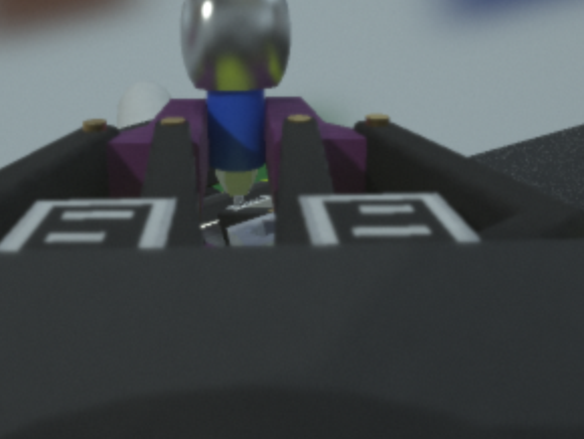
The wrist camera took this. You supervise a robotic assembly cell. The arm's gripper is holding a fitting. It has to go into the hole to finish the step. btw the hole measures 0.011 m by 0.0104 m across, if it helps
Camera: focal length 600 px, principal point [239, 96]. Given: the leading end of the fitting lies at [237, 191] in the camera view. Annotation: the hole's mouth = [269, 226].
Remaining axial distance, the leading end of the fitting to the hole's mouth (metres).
0.0105 m
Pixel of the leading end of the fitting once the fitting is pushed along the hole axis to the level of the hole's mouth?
[247, 230]
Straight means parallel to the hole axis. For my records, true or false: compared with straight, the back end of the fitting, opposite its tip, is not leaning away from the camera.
True
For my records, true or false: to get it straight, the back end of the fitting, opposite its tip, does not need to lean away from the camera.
False
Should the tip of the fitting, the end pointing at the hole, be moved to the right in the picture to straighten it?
Yes
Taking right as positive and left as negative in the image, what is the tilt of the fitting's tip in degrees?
-12°
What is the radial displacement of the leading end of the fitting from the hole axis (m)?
0.0059
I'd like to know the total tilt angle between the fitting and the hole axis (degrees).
13
